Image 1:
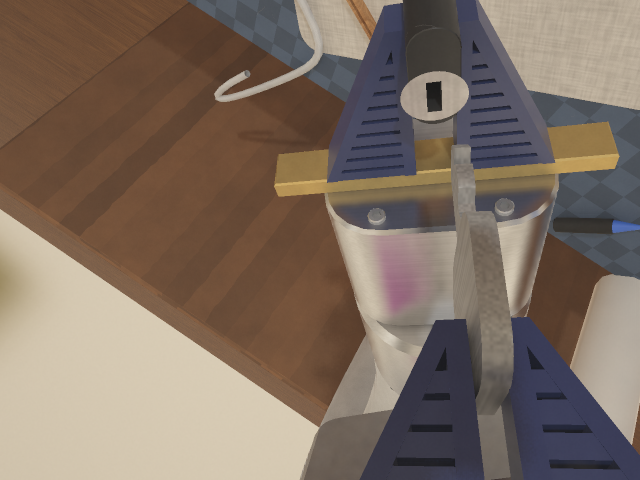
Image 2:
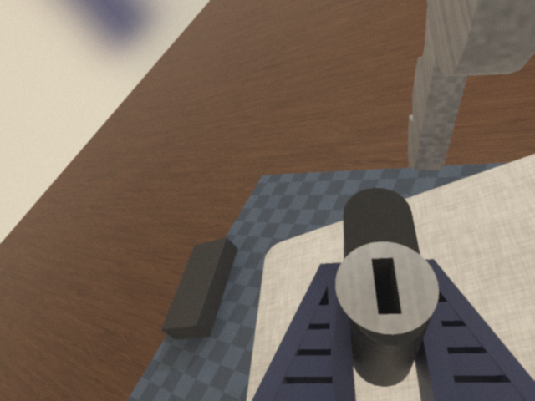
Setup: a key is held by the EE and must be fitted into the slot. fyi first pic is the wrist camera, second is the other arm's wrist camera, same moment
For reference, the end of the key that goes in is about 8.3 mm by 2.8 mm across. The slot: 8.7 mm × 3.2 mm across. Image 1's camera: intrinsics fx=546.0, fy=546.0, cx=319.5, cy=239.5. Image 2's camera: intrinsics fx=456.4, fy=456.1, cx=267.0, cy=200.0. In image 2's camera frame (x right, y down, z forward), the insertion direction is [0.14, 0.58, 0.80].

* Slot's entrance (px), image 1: (434, 97)
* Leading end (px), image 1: (459, 149)
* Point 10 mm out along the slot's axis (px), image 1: (437, 132)
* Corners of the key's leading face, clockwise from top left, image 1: (451, 144), (467, 144), (466, 153), (450, 153)
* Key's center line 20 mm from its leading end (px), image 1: (469, 243)
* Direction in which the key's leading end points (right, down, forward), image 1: [0.04, -0.86, 0.51]
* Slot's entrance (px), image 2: (385, 285)
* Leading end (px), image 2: (421, 158)
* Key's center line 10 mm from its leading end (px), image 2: (434, 91)
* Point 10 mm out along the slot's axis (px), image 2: (391, 250)
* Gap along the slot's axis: 19.9 mm
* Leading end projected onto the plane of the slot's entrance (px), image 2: (403, 245)
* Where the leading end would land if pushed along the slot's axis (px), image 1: (450, 72)
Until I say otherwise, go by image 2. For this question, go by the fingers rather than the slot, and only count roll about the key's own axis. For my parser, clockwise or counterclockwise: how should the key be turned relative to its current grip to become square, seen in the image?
counterclockwise
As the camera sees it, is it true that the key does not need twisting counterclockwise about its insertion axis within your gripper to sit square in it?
No
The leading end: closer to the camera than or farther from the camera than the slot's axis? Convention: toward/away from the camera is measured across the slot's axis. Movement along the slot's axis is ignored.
Farther
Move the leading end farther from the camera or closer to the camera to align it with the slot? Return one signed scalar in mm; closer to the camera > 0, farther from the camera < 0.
+7.1
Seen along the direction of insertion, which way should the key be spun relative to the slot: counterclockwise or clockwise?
It should be spun counterclockwise.
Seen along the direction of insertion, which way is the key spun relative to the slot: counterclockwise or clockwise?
It's spun clockwise.
